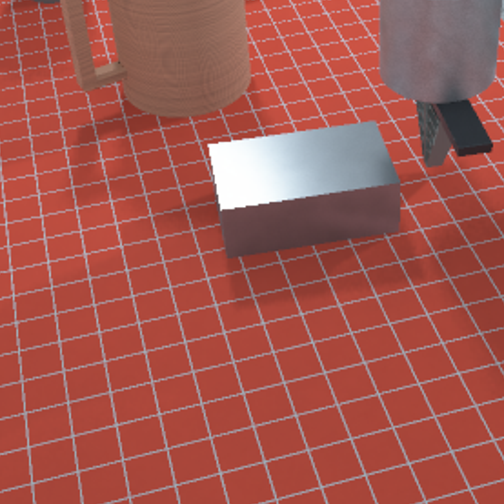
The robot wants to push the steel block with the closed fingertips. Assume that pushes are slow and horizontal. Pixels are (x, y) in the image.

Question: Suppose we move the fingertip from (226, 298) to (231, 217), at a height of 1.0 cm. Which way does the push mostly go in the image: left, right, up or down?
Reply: up

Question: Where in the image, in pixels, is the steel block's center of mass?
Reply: (303, 187)

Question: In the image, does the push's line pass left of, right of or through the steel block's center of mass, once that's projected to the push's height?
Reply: Left of it

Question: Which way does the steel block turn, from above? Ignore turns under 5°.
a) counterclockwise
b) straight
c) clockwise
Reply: c
